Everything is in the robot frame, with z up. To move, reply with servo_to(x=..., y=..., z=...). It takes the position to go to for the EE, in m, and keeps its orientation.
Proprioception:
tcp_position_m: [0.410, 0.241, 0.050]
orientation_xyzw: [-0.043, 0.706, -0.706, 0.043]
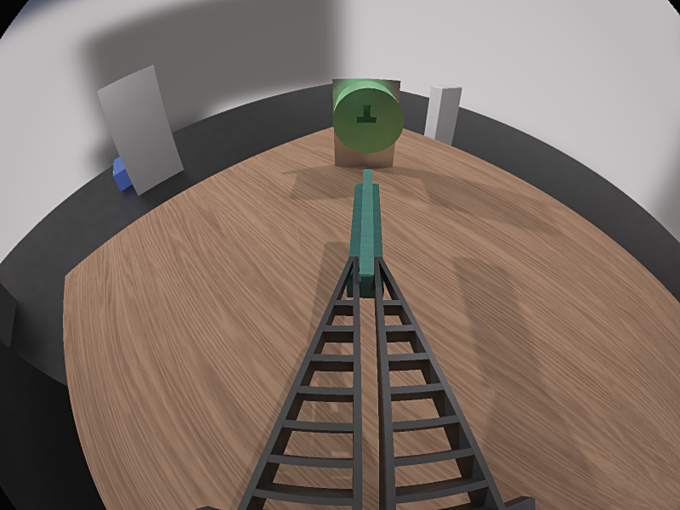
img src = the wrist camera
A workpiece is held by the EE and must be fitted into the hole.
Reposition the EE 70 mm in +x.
servo_to(x=0.480, y=0.241, z=0.050)
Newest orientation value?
[-0.043, 0.706, -0.706, 0.043]
